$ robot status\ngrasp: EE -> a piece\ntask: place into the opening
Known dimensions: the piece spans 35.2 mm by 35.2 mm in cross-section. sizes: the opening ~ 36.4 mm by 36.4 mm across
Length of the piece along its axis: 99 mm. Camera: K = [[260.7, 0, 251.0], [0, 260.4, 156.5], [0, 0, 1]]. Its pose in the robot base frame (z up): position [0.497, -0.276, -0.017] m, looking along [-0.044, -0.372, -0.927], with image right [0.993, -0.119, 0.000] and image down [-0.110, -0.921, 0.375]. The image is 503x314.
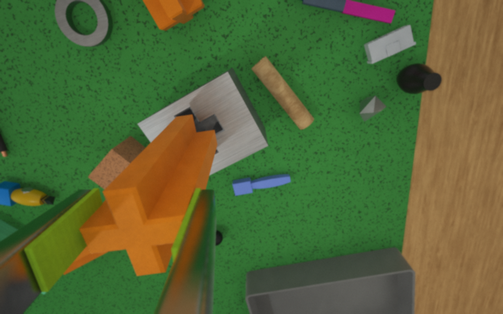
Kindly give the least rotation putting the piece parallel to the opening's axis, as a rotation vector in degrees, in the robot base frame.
[-1, -2, 0]
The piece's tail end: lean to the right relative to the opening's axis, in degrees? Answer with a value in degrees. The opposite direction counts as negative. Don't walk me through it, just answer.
2
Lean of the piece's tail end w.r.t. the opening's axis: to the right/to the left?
Right
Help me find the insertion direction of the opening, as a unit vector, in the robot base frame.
[0.00, 0.00, -1.00]
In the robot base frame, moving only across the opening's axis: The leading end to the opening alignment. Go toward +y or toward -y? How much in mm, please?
0.5 mm +y
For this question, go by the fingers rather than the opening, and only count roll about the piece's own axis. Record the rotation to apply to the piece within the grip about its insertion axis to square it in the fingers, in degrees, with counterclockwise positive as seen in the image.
-8°
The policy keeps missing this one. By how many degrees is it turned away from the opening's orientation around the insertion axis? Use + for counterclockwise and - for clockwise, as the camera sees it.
-21°
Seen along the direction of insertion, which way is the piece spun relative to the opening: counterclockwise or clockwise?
It's spun clockwise.
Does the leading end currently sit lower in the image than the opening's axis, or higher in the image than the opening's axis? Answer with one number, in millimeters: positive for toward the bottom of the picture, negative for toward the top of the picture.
0.8
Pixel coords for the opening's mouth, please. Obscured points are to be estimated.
(196,134)
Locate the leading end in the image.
(190,140)
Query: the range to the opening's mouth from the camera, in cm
19.2 cm
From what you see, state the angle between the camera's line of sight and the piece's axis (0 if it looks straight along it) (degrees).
22
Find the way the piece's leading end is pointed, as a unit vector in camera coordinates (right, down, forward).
[-0.03, -0.38, 0.92]
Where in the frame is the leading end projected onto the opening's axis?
(193,139)
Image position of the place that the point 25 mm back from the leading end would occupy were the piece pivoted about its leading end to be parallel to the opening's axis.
(181,153)
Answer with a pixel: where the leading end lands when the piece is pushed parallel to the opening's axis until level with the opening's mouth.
(193,135)
